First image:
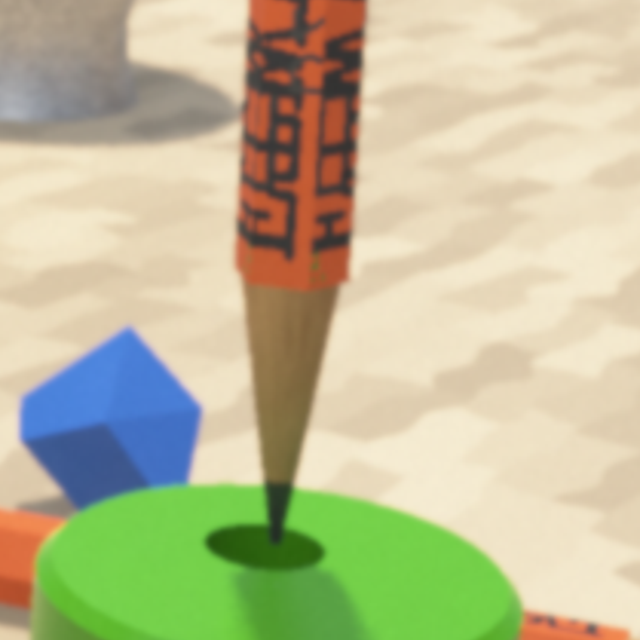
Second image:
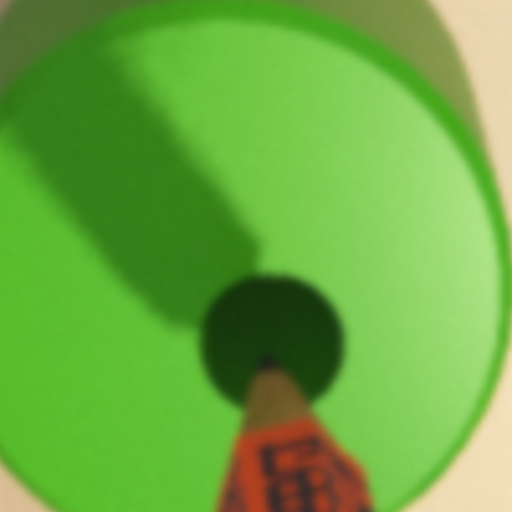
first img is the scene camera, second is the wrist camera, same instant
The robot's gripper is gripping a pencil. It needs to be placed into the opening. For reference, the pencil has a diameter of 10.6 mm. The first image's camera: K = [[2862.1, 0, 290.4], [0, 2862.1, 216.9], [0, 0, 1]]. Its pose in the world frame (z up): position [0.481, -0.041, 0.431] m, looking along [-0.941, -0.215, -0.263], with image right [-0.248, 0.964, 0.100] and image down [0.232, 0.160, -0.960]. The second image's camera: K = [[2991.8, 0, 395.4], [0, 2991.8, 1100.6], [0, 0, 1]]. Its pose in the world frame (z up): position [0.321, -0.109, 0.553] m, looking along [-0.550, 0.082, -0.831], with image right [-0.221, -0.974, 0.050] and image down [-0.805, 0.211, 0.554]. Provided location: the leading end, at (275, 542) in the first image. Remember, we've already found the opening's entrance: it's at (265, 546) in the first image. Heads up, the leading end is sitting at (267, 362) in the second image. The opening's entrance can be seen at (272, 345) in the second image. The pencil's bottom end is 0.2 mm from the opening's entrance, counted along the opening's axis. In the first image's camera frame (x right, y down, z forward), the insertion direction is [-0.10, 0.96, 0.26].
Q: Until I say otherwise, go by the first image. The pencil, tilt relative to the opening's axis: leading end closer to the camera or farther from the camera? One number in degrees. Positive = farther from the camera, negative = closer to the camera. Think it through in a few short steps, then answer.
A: If it were straight, the pencil would be seen about 68° from end-on
It's seen about 69° from end-on
Its tail end leans 69 - 68 = 1° farther from the camera, so its leading end points closer to the camera
So: -1
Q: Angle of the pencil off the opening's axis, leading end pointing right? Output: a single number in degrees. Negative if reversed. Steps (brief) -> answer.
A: Leading end at (275, 542)
30 mm back along its center line: (294, 222)
If it were straight, that would be at (309, 225)
The difference has a component of 14.9 px left
At about 11.36 px/mm, that's 14.9 / 11.36 = 1.3 mm
Its tail end leans asin(1.3 / 30) = 2° that way, so its leading end points right
So: 2
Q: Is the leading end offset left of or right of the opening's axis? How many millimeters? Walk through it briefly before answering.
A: Leading end at (275, 542), opening at (265, 546)
Gap along the axis ≈ 0.2 mm
Pushed straight in, it lands at (275, 544)
Its miss has a component of 10.0 px right
Scale that way ≈ 11.05 px/mm
Offset = 10.0 / 11.05 = 0.9 mm
So: right, 0.9 mm
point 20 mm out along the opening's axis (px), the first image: (287, 336)
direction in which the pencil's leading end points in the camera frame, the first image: [-0.06, 0.97, 0.24]
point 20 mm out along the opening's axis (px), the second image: (276, 444)
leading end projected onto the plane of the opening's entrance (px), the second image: (267, 361)
